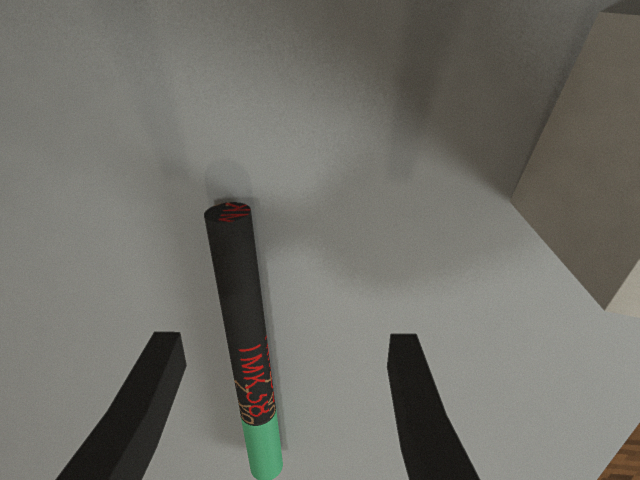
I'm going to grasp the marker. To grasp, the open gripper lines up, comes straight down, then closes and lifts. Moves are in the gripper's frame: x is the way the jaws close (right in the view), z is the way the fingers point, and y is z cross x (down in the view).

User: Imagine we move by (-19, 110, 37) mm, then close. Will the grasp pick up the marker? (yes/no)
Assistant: yes
